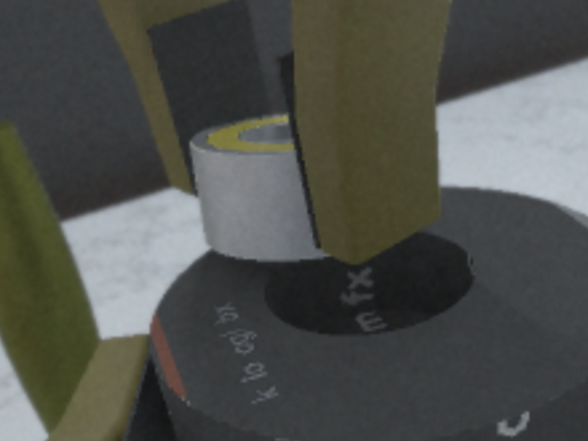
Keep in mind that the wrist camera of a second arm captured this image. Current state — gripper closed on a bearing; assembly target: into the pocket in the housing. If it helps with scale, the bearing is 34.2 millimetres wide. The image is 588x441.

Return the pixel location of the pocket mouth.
(369,277)
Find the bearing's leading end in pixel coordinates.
(303,228)
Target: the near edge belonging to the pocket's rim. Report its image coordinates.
(382,332)
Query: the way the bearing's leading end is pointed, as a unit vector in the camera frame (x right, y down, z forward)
[0.05, 0.90, 0.44]
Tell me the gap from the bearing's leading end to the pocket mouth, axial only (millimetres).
3.0 mm
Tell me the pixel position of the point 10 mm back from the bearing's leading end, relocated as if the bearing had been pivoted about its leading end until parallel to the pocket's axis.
(293,174)
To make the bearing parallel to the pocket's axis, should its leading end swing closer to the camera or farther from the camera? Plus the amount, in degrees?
Farther, 8°
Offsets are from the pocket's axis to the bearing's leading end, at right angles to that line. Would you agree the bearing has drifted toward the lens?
No
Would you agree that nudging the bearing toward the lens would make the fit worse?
No
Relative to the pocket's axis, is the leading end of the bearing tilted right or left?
Left
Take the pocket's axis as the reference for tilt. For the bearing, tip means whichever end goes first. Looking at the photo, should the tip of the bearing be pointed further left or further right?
It should be pointed further right.
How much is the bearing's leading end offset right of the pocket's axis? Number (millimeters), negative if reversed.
-9.7
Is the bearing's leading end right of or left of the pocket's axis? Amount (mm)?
Left, 9.7 mm
